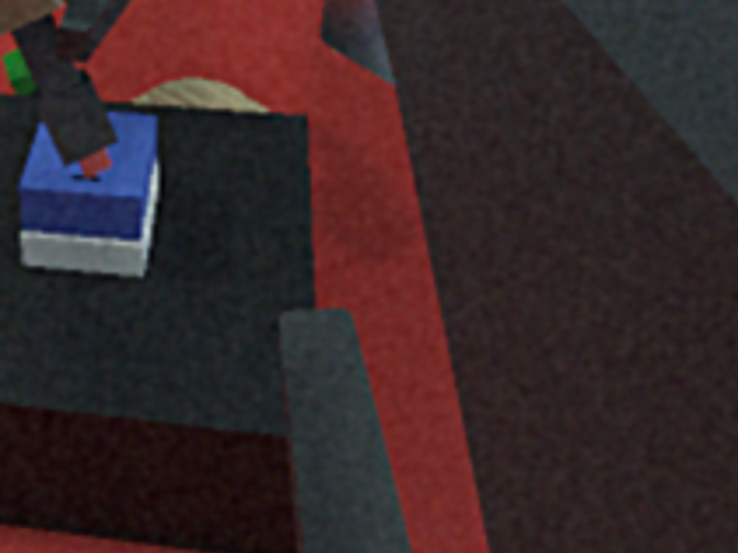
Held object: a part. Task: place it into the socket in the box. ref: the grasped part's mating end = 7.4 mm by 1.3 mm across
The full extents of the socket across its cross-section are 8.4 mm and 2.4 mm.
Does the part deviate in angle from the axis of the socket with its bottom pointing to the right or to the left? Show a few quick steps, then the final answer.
Bottom at (98, 171)
30 mm back along its center line: (52, 69)
If it were straight, that would be at (96, 66)
The difference has a component of 44.6 px to the left
At about 4.38 px/mm, that's 44.6 / 4.38 = 10.2 mm
Its tail end leans asin(10.2 / 30) = 20° that way, so its bottom points to the right
Answer: right
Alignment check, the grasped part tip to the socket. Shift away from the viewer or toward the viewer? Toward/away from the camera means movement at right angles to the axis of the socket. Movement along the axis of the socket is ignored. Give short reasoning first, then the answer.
Bottom at (98, 171), socket at (86, 178)
Gap along the axis ≈ 21.5 mm
Pushed straight in, it lands at (100, 238)
Its miss has a component of 60.3 px toward the viewer
Scale that way ≈ 2.48 px/mm
Offset = 60.3 / 2.48 = 24.3 mm
Answer: away
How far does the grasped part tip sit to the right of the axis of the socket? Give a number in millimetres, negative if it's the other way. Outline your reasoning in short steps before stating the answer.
Bottom at (98, 171), socket at (86, 178)
Gap along the axis ≈ 21.5 mm
Pushed straight in, it lands at (100, 238)
Its miss has a component of 12.3 px to the right
Scale that way ≈ 3.8 px/mm
Offset = 12.3 / 3.8 = 3.2 mm
Answer: 3.2
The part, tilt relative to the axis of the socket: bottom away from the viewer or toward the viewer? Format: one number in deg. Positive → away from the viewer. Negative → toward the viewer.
-5
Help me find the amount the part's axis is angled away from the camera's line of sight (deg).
59 degrees
